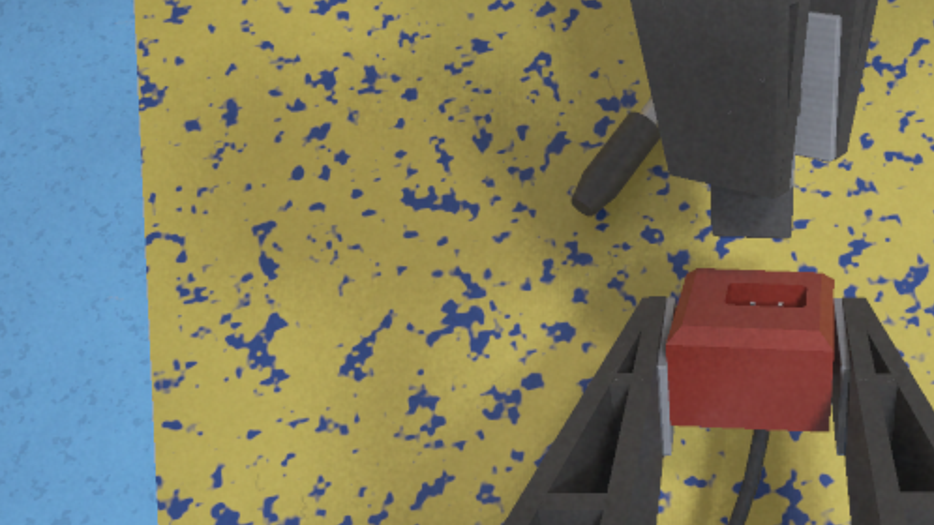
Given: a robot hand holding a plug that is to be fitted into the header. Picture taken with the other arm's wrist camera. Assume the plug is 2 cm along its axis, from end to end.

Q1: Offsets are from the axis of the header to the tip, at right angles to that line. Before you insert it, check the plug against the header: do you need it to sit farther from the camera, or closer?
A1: Farther
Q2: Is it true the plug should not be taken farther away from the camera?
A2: No
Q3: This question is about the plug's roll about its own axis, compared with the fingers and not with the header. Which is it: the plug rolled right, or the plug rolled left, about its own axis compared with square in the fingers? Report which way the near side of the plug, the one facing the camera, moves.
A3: Right
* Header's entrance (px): (766, 294)
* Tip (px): (752, 229)
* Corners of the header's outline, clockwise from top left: (728, 282), (807, 285), (806, 307), (724, 304)
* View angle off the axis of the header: 63°
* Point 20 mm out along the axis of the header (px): (768, 169)
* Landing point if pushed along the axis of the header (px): (752, 300)
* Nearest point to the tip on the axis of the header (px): (767, 223)
